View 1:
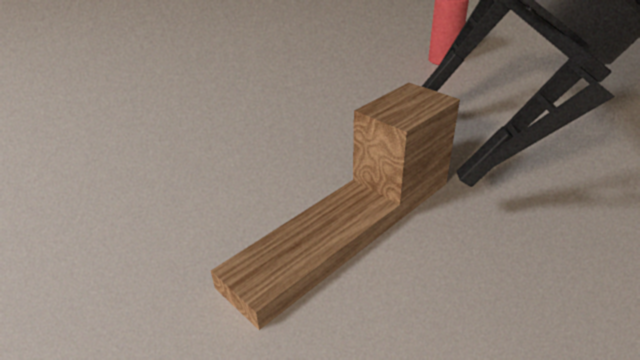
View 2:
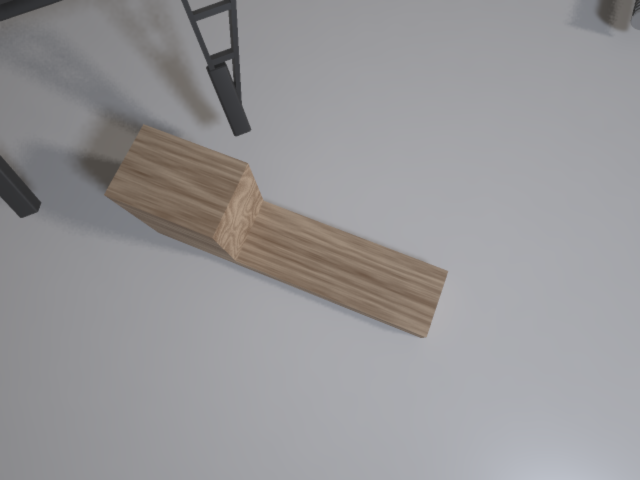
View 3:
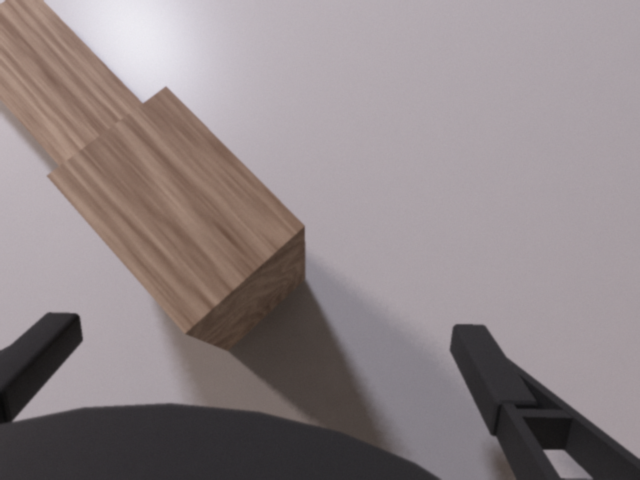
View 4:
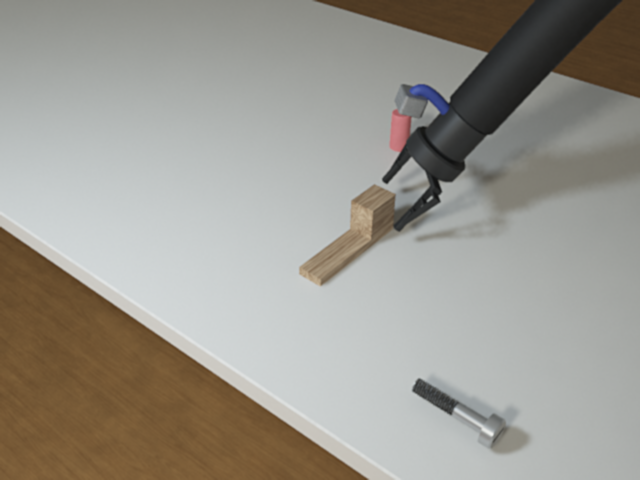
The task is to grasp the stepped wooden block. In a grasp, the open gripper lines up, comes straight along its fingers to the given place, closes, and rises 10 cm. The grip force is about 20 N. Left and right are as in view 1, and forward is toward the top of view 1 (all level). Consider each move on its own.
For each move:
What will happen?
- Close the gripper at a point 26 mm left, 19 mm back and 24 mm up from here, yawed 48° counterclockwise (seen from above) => It's held firmly, and lifts cleanly.
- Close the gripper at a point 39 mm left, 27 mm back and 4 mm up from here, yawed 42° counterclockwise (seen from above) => It's held firmly, and lifts cleanly.
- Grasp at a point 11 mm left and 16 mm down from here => It slips out as the fingers close.
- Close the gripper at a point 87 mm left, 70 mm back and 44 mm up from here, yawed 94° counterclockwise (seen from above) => The fingers miss it, and close on air.
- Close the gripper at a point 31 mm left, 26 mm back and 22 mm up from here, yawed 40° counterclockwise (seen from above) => It's held firmly, and lifts cleanly.
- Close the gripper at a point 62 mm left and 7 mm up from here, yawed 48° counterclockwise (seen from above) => A finger hits the stepped wooden block on the way in.
